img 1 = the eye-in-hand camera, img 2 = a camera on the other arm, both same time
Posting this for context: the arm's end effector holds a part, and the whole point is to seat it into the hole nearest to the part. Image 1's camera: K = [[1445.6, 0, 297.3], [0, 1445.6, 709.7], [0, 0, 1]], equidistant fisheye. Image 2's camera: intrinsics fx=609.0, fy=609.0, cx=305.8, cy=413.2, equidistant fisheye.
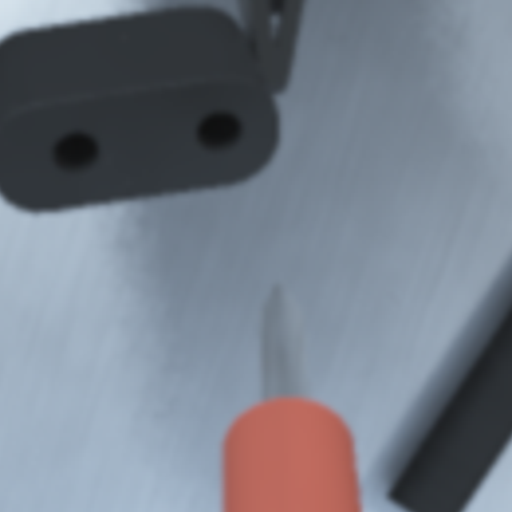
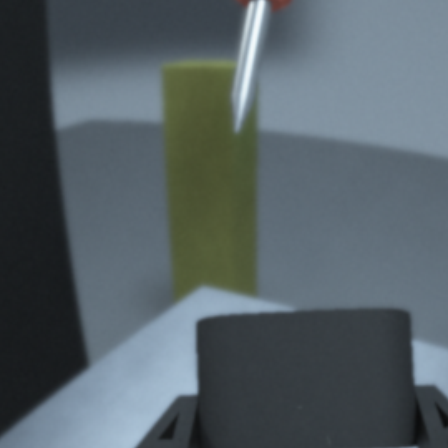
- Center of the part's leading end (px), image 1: (278, 285)
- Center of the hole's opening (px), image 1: (219, 132)
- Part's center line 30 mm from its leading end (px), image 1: (287, 435)
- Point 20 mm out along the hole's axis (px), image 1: (248, 208)
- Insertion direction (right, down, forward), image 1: [-0.22, -0.77, 0.60]
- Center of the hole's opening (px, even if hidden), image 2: (241, 320)
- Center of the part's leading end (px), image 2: (236, 132)
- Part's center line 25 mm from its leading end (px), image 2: (256, 25)
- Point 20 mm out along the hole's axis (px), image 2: (238, 217)
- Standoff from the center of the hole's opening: 38 mm
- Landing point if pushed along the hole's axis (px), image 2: (240, 320)
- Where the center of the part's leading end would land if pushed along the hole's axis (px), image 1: (219, 127)
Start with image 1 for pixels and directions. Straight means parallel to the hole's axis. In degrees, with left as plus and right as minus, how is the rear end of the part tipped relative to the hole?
+8°
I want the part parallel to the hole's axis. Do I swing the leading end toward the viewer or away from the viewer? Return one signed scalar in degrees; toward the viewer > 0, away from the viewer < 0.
9
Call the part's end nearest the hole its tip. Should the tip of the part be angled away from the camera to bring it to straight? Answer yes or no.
no
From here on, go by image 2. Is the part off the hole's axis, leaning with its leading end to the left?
Yes
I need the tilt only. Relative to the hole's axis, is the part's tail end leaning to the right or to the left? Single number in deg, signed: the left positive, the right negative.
-9
